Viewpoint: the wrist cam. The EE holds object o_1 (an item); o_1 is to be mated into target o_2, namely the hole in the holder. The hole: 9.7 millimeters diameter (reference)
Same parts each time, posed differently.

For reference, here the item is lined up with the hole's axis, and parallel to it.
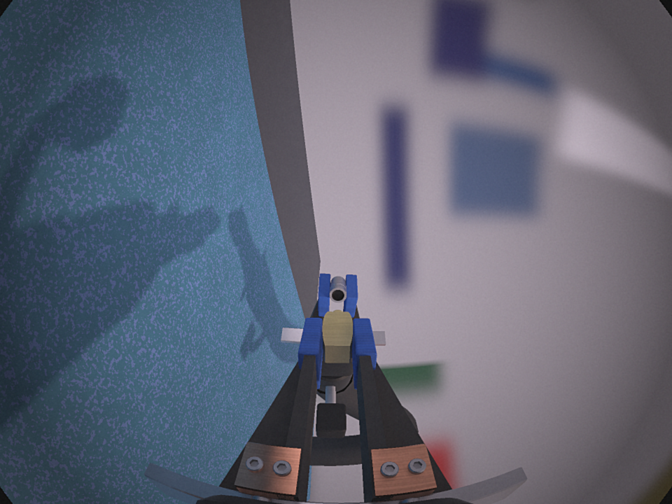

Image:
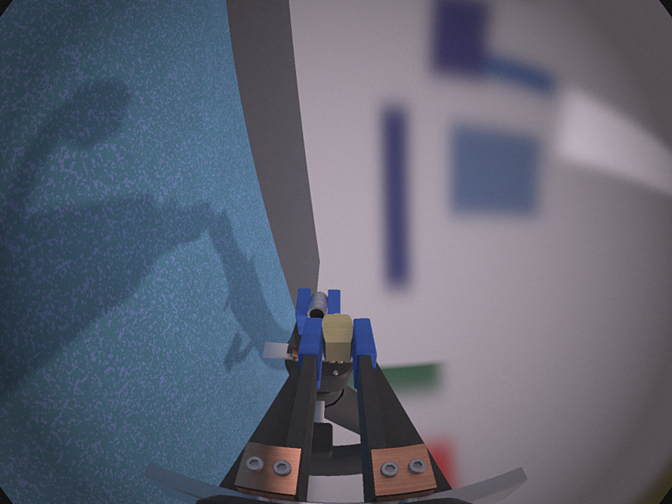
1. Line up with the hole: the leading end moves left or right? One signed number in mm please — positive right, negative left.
-13.5
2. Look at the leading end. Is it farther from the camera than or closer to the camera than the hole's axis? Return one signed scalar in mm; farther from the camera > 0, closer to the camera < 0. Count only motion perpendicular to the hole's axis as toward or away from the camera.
0.2
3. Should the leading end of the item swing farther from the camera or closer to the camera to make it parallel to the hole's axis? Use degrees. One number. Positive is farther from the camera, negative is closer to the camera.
-6
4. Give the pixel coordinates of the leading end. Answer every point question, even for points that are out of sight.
(336, 318)
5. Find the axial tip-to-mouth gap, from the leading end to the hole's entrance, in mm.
2.0

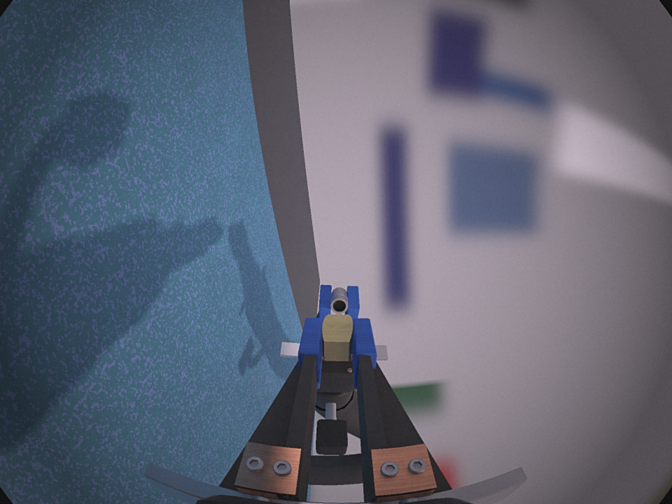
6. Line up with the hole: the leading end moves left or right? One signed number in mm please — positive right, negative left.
0.4
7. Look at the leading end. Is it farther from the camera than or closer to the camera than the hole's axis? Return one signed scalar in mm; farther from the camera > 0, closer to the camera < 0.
-0.4
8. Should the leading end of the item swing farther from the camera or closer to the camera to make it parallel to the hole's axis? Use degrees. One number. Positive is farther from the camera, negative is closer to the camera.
-3
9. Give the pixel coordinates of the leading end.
(338, 319)
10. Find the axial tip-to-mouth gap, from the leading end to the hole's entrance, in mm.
21.9
